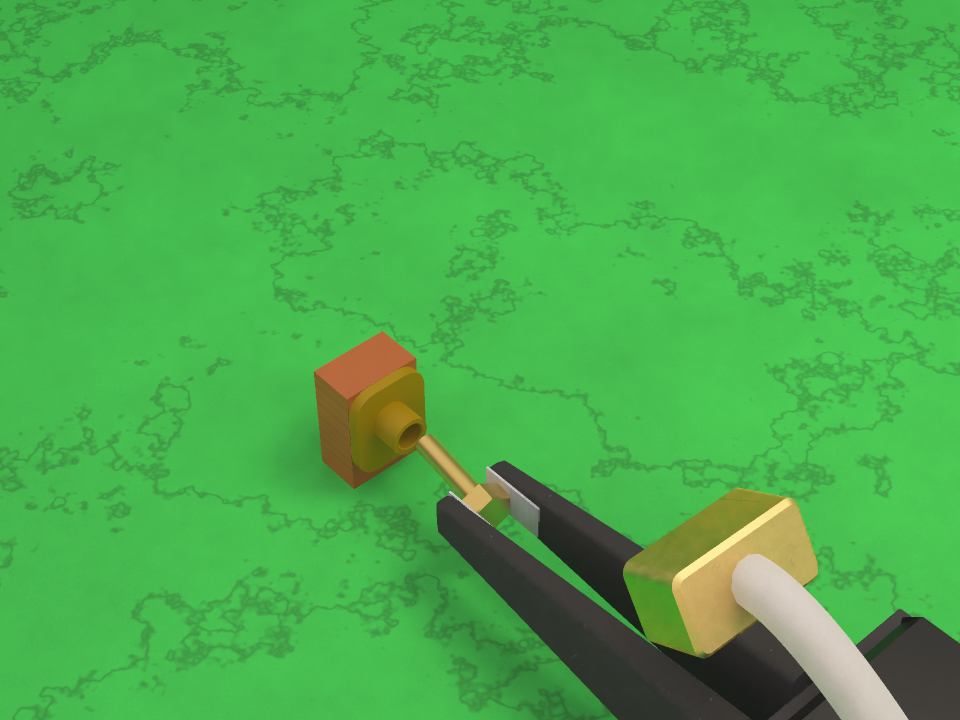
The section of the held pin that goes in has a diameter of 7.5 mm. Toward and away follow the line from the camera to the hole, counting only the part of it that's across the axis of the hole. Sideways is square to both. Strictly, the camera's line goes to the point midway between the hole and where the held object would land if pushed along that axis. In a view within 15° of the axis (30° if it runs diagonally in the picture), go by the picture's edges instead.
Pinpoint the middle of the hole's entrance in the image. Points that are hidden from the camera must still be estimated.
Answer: [410, 436]
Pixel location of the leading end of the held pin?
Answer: [425, 443]
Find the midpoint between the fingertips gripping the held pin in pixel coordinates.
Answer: [468, 493]
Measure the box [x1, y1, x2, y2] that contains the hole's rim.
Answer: [399, 424, 421, 448]
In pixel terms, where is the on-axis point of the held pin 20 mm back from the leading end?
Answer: [459, 480]
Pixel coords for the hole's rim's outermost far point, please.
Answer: [416, 441]
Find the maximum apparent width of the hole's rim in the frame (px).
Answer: 29 px
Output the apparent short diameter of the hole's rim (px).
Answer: 16 px
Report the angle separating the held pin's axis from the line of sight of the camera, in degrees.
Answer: 54°
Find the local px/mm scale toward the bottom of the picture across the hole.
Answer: 3.1
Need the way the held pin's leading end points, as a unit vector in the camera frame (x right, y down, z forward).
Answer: [-0.57, -0.57, 0.59]
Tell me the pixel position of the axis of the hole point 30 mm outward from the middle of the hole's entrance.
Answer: [471, 487]
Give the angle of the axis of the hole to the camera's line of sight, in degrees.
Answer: 57°
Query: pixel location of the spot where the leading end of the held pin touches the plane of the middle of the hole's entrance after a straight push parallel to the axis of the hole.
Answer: [415, 435]
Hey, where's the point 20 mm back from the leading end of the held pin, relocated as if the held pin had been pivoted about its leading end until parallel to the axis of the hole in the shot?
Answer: [465, 476]
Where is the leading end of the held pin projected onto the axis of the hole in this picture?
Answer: [420, 444]
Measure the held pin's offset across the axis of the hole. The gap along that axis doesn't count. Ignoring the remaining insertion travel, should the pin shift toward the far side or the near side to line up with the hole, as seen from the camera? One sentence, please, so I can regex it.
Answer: It should shift toward the near side.
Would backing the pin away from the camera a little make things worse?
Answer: Yes
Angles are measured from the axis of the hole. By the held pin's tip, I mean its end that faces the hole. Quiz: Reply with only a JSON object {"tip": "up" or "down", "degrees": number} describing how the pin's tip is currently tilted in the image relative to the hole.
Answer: {"tip": "up", "degrees": 6}
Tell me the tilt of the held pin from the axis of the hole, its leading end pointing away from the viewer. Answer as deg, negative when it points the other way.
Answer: 3
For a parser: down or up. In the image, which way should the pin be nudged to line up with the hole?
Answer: down
